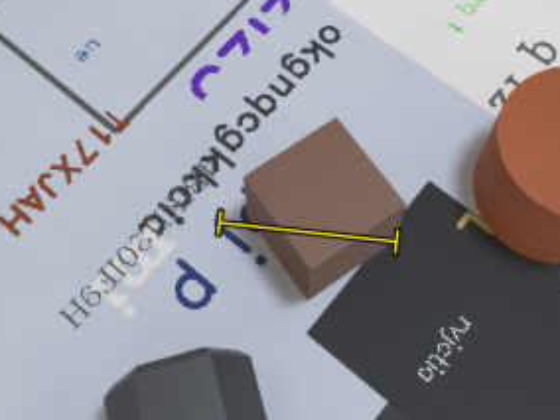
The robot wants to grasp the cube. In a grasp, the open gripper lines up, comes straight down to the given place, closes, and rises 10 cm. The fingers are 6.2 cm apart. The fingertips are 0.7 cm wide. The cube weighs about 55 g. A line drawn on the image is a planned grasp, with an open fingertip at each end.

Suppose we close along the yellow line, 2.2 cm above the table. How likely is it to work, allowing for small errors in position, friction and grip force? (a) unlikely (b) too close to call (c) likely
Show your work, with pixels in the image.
Open fingertips: (219, 222) and (396, 241)
Way in: clear.
The fingers overlap it by 1.7 cm from their tips.
They meet a corner or a slope.
That's too steep for friction to hold.
Answer: a
